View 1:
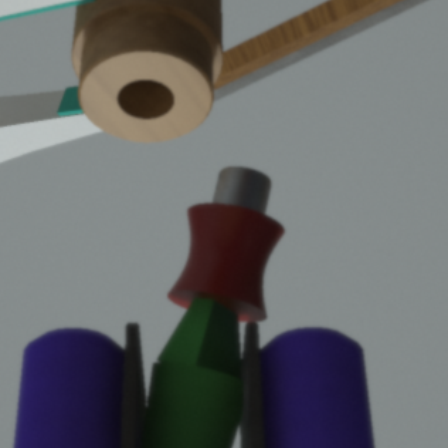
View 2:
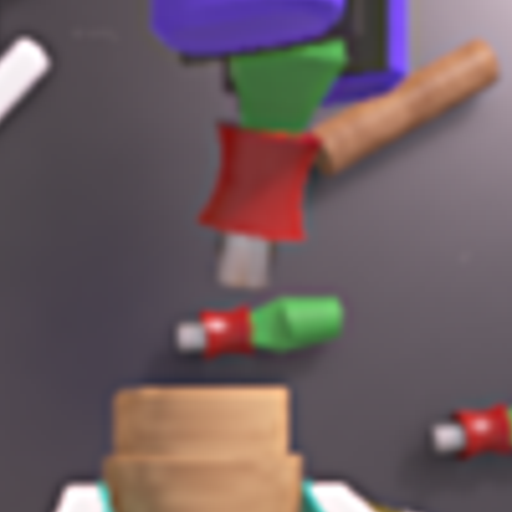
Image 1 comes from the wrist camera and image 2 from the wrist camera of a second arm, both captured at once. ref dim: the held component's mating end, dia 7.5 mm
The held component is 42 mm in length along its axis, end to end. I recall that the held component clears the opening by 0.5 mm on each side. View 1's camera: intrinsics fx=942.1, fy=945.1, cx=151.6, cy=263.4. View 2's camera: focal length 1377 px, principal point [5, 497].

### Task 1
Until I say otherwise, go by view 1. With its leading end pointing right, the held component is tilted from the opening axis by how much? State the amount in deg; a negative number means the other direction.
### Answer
13
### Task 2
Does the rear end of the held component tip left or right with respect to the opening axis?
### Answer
left
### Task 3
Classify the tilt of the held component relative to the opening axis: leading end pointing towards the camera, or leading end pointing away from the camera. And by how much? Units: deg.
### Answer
towards, 17°
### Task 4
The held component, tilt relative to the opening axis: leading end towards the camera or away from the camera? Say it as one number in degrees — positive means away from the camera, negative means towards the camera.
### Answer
-17
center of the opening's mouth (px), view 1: [145, 99]
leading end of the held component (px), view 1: [245, 176]
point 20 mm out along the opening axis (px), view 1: [141, 209]
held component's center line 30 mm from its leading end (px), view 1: [198, 388]
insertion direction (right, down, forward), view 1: [0.03, -0.84, 0.55]
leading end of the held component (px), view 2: [239, 281]
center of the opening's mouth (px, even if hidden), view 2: [200, 392]
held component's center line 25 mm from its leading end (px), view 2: [280, 78]
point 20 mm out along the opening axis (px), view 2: [200, 222]
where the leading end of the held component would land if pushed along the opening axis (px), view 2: [239, 396]
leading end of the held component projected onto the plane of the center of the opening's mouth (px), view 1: [242, 98]
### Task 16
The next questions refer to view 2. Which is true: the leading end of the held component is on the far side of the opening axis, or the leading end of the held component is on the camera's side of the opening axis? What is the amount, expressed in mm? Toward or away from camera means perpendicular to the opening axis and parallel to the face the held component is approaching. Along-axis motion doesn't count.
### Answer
far side, 13 mm
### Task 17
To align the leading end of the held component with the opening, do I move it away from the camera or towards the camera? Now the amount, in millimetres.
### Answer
towards, 13 mm
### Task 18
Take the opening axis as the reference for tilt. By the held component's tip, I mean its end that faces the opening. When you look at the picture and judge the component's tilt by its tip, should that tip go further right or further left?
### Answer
The tip should go further right.
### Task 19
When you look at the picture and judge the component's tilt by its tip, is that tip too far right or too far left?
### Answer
The tip is too far left.
